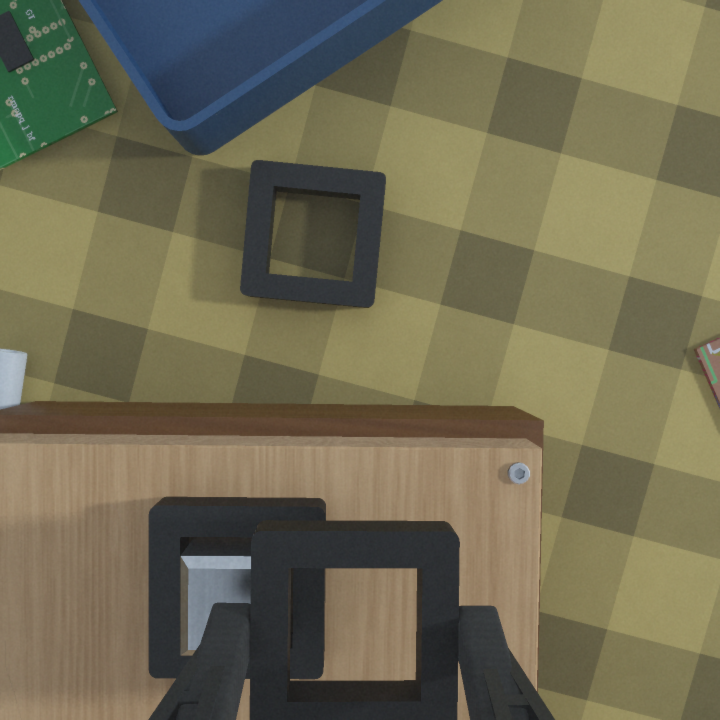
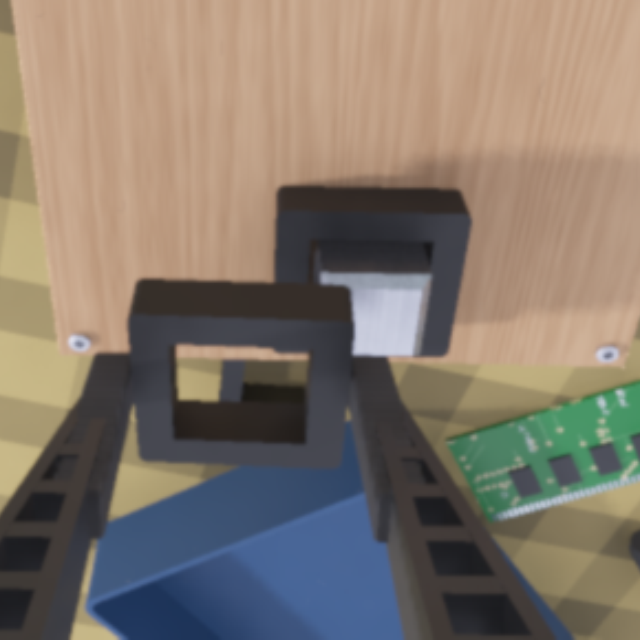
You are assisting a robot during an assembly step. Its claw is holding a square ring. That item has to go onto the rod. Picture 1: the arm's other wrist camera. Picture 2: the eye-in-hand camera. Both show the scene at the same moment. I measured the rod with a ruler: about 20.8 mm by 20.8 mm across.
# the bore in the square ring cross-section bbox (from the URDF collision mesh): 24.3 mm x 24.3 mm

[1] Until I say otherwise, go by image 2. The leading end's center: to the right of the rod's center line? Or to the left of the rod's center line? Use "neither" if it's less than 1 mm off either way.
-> left
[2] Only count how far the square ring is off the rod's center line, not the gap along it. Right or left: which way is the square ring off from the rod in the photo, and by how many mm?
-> Left, 25 mm
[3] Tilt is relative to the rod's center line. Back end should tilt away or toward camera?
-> toward
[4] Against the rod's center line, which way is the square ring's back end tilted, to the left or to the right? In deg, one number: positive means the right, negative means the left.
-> -1
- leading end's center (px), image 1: (353, 617)
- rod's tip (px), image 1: (229, 609)
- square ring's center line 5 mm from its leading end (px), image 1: (354, 627)
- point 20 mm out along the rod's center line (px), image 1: (212, 651)
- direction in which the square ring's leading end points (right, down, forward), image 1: [-0.03, -0.01, 1.00]
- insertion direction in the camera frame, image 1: [-0.02, -0.04, 1.00]
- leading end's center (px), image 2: (242, 356)
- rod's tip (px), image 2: (373, 322)
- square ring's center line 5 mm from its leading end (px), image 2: (241, 378)
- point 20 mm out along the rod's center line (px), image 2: (387, 407)
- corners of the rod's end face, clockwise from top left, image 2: (332, 288), (421, 290), (412, 355), (327, 353)
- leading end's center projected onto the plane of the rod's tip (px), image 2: (243, 326)
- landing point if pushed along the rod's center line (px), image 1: (353, 603)
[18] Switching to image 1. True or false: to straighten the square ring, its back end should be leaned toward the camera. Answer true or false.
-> false
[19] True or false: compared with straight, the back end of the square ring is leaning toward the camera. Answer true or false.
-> true
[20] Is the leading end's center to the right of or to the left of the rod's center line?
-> right
